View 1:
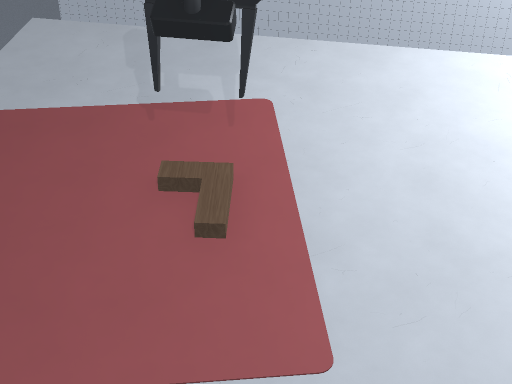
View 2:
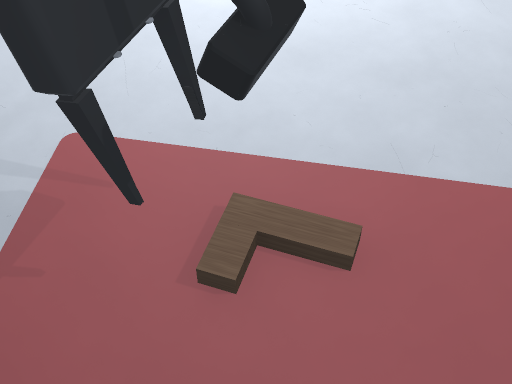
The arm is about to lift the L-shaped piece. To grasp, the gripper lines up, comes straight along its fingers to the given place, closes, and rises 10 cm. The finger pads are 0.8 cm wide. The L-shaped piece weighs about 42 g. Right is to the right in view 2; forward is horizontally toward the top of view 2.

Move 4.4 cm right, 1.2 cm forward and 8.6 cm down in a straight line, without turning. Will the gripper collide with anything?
Yes
